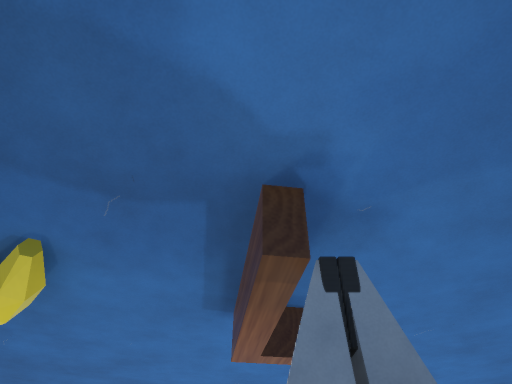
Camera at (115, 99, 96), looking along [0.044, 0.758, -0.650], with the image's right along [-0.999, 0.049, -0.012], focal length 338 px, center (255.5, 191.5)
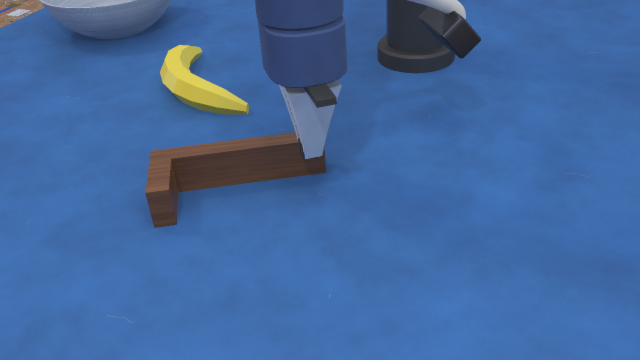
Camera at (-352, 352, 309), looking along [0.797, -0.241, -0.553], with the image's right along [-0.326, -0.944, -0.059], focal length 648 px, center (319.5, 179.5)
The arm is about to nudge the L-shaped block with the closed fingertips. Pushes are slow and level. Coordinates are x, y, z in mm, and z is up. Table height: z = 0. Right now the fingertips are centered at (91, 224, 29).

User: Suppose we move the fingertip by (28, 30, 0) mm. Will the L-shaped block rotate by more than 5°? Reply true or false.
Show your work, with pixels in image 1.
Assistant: The push goes from (333, 266) to (266, 298).
In image 1, it goes mostly left.
The center of mass is at (268, 306). Projected to the push's height, it's at (268, 327).
The push's line passes above the center of mass.
Pushing left, above the center of mass, turns it counterclockwise.
Answer: true
